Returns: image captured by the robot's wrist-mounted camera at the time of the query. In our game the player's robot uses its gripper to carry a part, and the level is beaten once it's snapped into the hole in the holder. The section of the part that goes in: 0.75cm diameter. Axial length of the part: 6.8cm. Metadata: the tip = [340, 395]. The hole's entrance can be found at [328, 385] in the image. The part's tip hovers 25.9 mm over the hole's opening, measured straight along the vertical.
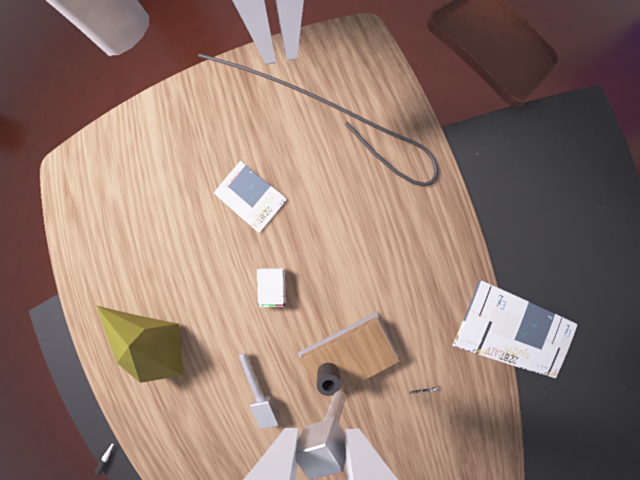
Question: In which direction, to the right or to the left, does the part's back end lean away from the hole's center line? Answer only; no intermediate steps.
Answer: left
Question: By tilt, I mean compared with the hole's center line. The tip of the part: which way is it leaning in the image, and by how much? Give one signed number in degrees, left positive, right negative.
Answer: -11°
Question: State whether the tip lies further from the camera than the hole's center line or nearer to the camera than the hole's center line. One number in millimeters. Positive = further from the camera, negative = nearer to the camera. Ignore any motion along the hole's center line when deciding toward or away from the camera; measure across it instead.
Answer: -4.3
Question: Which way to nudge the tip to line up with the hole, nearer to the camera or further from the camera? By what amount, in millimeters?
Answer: further, 4.3 mm
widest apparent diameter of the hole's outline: 13 px
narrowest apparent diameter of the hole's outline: 11 px
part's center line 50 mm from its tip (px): [324, 441]
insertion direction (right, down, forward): [0.01, 0.04, 1.00]
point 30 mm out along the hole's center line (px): [329, 405]
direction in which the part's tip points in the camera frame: [0.20, 0.04, 0.98]
